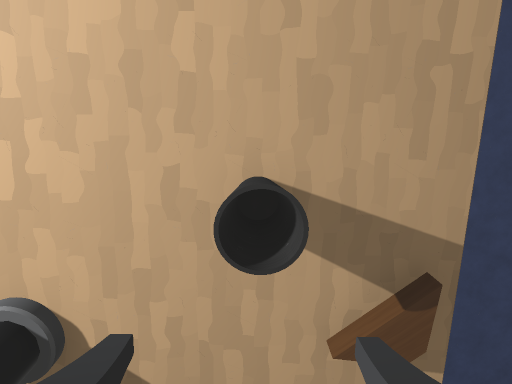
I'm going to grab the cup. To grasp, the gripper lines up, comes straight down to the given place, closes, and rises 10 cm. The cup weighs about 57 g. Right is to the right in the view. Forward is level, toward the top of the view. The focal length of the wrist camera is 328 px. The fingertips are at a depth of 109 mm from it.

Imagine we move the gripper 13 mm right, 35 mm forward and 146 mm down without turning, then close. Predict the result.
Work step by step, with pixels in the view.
Open fingertips: (215, 173) and (313, 175)
Their height above the table: 72 mm
Way in: clear.
The fingers overlap it by 26 mm from their tips.
They meet a corner or a slope.
That's too steep for friction to hold.
Answer: It slips out as the fingers close.
